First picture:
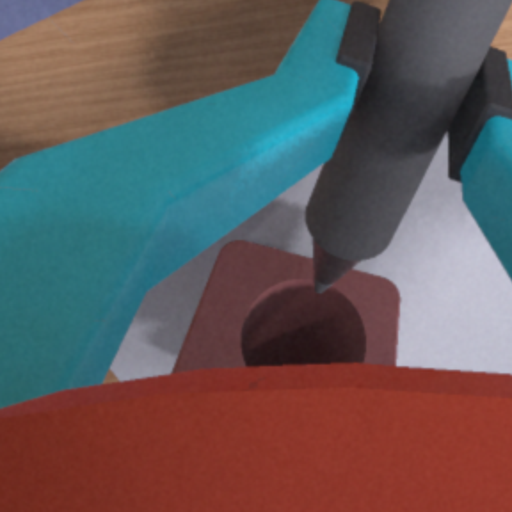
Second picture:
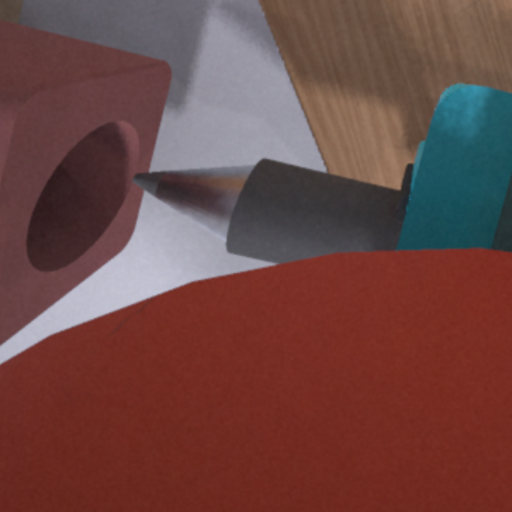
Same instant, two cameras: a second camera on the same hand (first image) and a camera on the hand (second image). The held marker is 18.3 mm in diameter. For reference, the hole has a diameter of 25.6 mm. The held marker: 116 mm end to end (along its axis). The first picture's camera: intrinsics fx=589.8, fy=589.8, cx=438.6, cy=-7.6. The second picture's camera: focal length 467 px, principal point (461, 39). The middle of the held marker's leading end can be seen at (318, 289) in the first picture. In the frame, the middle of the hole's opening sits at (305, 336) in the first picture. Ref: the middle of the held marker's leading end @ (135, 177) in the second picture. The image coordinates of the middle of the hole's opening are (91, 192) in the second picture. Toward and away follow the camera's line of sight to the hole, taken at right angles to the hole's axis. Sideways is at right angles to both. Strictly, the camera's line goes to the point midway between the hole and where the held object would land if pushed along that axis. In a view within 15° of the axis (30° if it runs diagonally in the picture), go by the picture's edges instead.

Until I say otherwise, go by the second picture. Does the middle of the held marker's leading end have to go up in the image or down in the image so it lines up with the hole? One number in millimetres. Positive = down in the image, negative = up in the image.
4.0
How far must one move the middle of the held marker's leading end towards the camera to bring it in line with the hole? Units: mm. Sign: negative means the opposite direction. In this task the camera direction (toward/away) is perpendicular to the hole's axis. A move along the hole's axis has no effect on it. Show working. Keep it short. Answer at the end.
The second picture: leading end at (135, 177), hole at (91, 192)
The first picture: leading end at (318, 289), hole at (305, 336)
Let g be the gap along the axis, d the offset away from the second picture's camera, and s the offset downward in the second picture
s ≈ -4.0 mm
In the second picture it looks 5.5 mm out along the axis: 0.89 g + 0.46 d + 0.01 s = 5.5
In the first picture it looks 8.8 mm out along the axis: 0.55 g + 0.81 d - 0.21 s = 8.8
Solving: g = 1.8 mm, d = 8.6 mm
Answer: 8.6
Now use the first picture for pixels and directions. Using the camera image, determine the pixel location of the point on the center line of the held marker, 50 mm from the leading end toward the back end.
(397, 116)
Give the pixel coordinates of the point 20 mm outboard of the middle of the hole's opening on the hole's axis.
(334, 274)
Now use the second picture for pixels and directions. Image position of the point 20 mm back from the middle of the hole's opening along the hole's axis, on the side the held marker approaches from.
(205, 218)
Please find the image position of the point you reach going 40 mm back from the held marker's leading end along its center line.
(336, 224)
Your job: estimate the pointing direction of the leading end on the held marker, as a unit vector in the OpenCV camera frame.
[-0.96, -0.26, -0.08]
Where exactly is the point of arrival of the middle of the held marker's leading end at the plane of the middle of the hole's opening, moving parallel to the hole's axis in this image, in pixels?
(125, 175)
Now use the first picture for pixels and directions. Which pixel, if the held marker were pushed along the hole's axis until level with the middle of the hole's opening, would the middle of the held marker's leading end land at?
(316, 295)
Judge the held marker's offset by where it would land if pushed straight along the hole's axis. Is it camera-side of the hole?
No.
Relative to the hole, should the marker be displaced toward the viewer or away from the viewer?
Toward the viewer
